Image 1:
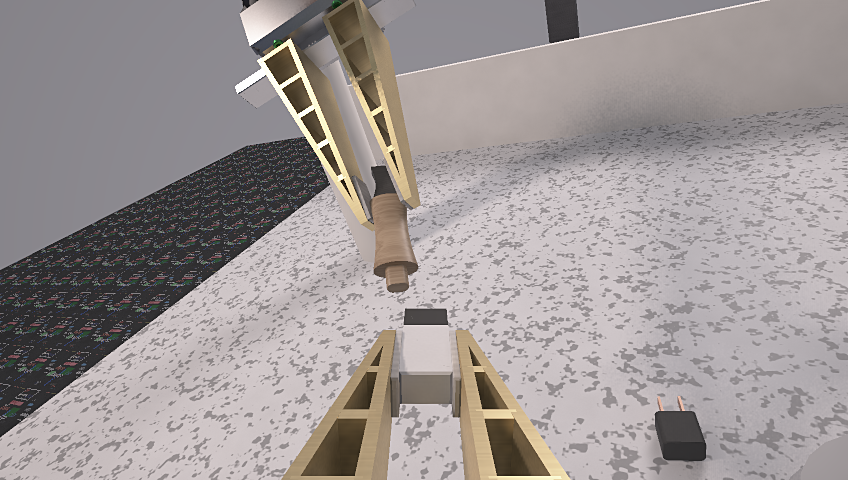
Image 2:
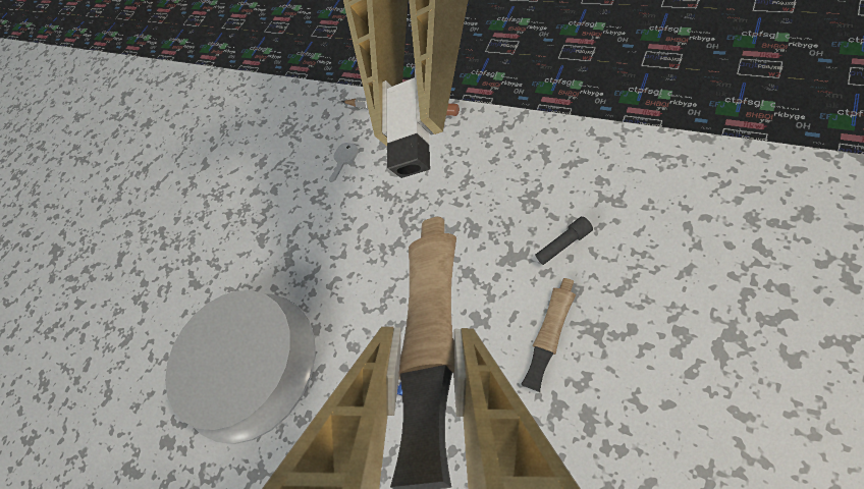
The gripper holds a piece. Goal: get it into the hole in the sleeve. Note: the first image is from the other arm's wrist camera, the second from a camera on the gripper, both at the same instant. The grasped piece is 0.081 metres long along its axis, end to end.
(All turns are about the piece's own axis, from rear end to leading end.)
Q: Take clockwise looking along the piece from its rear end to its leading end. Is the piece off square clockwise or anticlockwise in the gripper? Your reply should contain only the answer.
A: Anticlockwise

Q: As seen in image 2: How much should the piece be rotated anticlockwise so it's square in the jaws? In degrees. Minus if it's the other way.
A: -27
